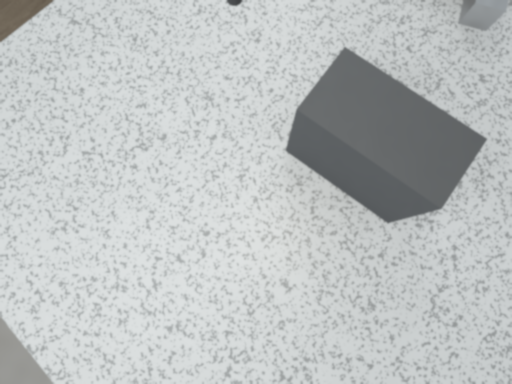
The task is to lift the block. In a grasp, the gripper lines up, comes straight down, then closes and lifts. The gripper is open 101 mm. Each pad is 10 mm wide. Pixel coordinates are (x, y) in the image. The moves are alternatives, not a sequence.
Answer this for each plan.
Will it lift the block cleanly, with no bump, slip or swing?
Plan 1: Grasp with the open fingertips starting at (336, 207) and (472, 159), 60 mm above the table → No
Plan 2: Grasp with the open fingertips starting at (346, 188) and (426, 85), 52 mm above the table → Yes
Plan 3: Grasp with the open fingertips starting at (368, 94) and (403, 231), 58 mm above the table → No
